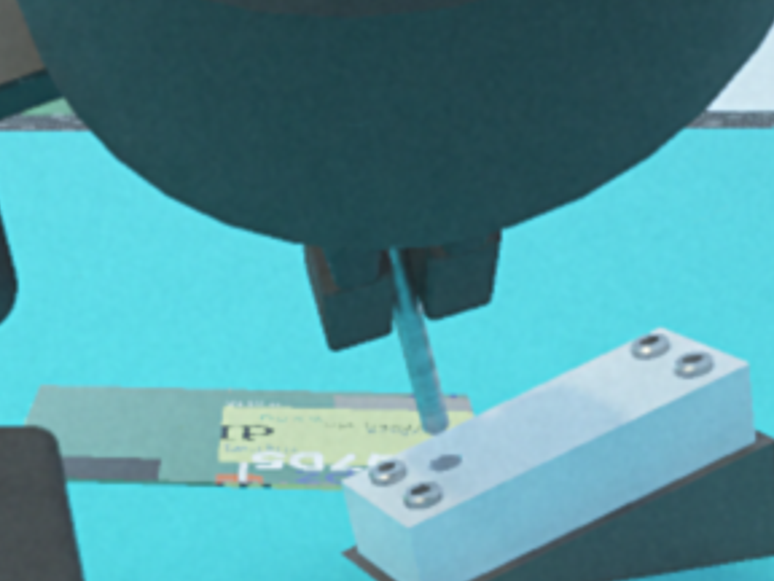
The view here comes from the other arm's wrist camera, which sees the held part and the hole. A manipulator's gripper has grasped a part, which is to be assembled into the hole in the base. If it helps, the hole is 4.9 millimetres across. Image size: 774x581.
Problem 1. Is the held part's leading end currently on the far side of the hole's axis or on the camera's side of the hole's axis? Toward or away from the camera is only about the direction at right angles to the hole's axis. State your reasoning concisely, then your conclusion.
Tip at (437, 431), hole at (445, 462)
Gap along the axis ≈ 4.5 mm
Pushed straight in, it lands at (442, 457)
Its miss has a component of 5.8 px away from the camera
Scale that way ≈ 3.14 px/mm
Offset = 5.8 / 3.14 = 1.8 mm
Final answer: Far side
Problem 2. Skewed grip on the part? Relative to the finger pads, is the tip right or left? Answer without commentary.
Right
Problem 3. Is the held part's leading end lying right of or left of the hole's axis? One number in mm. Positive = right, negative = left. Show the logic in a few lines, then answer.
Tip at (437, 431), hole at (445, 462)
Gap along the axis ≈ 4.5 mm
Pushed straight in, it lands at (442, 457)
Its miss has a component of 1.4 px left
Scale that way ≈ 6.89 px/mm
Offset = 1.4 / 6.89 = 0.2 mm
Final answer: -0.2
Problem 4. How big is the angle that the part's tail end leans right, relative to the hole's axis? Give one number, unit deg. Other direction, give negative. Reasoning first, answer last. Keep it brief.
Tip at (437, 431)
20 mm back along its center line: (407, 311)
If it were straight, that would be at (412, 309)
The difference has a component of 5.5 px left
At about 7.25 px/mm, that's 5.5 / 7.25 = 0.8 mm
Its tail end leans asin(0.8 / 20) = 2° that way, so its tip points right
Final answer: -2
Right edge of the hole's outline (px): (461, 458)
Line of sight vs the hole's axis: 62°
